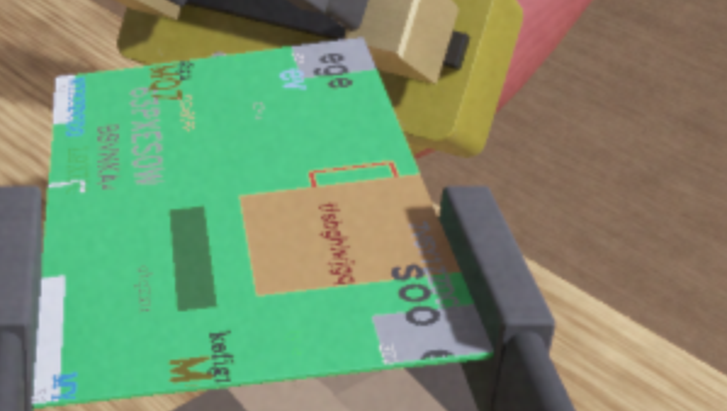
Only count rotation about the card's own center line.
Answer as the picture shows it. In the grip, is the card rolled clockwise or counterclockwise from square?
counterclockwise
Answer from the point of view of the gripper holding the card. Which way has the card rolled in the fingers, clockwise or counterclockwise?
counterclockwise
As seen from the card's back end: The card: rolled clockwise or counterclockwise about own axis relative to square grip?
counterclockwise
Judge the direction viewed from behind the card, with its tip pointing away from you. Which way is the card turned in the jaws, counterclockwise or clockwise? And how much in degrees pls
counterclockwise, 8°
